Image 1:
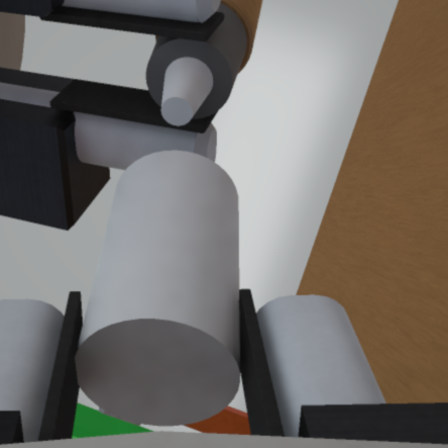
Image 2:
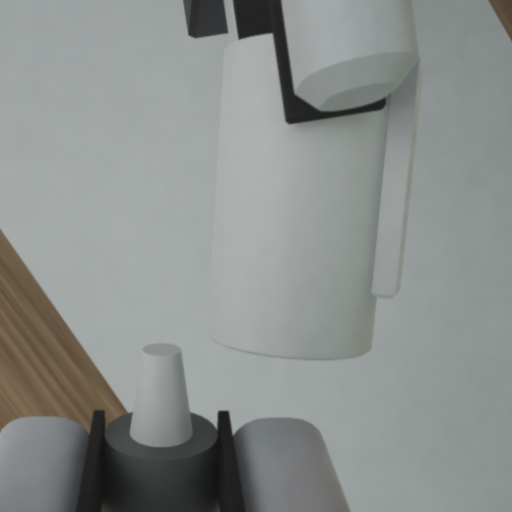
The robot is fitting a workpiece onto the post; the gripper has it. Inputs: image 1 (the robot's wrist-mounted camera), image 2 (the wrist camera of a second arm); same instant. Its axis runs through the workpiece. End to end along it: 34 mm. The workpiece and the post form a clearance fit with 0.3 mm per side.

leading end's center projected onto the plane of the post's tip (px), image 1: (178, 196)
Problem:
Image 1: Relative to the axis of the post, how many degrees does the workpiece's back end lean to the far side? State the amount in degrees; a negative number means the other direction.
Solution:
1
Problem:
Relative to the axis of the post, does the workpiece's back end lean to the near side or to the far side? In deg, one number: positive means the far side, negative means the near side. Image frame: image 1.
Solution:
1
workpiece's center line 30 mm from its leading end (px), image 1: (159, 351)
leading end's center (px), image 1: (176, 200)
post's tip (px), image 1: (176, 111)
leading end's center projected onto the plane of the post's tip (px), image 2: (287, 349)
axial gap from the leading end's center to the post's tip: 1.2 mm
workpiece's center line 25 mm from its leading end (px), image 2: (304, 131)
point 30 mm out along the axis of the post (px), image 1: (129, 236)
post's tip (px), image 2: (161, 349)
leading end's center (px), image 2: (287, 340)
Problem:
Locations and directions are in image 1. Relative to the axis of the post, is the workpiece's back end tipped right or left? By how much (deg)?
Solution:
right, 6°
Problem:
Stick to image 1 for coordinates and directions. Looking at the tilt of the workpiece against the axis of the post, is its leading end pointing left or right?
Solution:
left
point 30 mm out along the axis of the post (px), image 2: (163, 93)
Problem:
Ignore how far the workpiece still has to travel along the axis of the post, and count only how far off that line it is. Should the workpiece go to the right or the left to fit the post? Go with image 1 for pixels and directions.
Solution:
It should go to the left.
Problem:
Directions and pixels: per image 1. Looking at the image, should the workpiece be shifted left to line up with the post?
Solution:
Yes
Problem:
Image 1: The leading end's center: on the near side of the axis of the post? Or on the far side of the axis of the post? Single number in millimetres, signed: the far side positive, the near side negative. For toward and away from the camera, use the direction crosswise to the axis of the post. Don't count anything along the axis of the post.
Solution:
14.8
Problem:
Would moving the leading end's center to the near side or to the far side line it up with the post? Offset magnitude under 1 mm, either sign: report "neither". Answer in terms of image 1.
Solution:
near side
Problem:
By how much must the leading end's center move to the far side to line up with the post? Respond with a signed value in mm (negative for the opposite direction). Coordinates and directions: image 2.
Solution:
-1.8
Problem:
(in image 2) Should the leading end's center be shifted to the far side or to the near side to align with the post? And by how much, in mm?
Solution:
near side, 1.8 mm
